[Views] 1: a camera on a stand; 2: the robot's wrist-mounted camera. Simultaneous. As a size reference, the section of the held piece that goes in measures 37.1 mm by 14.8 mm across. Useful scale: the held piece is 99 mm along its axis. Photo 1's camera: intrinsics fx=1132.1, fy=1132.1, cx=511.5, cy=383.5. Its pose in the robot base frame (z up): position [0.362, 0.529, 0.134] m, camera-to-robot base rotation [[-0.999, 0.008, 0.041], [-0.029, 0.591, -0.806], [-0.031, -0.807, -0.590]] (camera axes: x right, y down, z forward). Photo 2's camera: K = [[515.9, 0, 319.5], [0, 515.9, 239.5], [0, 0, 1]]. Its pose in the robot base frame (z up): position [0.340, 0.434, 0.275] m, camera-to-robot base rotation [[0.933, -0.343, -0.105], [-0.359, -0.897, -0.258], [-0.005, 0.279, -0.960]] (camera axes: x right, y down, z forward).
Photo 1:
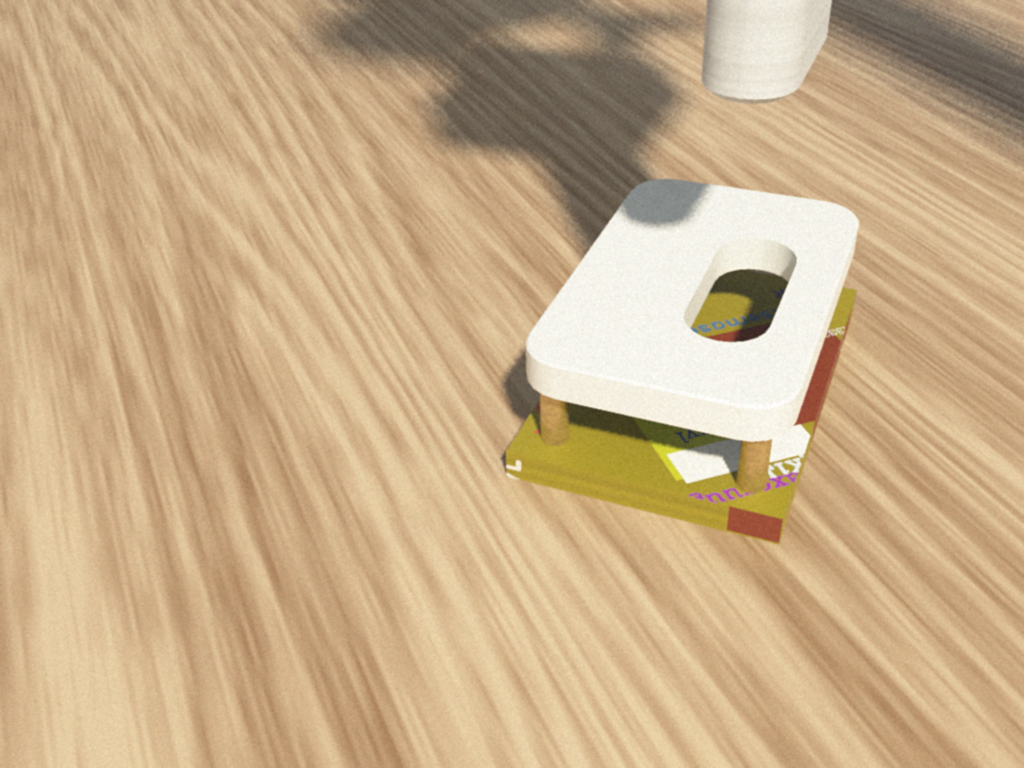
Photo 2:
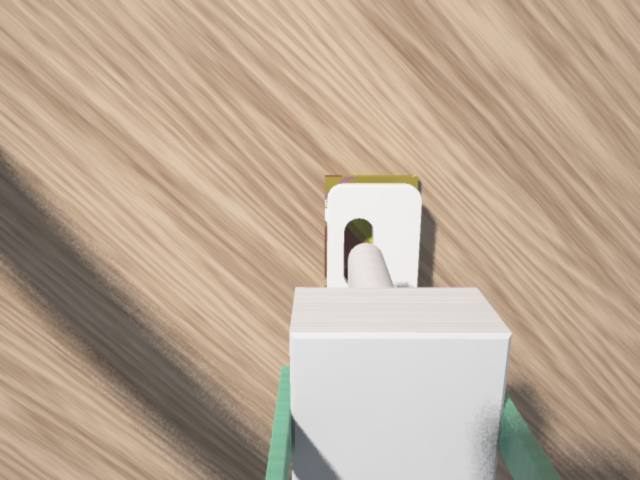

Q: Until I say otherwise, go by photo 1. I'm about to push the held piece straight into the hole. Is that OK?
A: Yes. It's lined up and straight, so guide it straight in.
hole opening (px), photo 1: (742, 286)
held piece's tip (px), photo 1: (765, 63)
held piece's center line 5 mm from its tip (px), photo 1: (769, 32)
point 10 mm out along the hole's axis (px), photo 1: (747, 237)
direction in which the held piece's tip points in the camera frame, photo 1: [0.03, 0.81, 0.59]
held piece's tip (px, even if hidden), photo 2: (364, 283)
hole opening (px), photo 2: (358, 253)
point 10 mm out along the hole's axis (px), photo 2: (359, 260)
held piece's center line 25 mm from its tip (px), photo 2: (369, 307)
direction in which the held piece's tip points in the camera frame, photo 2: [0.01, -0.28, 0.96]
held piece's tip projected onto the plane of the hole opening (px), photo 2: (358, 254)
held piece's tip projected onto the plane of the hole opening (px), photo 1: (742, 286)
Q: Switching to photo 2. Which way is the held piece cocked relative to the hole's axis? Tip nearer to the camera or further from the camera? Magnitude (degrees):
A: 0°
